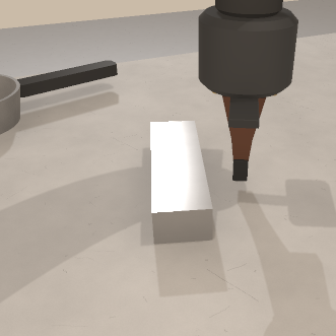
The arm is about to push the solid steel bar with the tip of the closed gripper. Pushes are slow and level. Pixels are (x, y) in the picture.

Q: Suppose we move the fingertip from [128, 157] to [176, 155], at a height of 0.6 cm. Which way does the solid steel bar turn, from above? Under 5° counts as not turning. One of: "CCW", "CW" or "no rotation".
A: CW
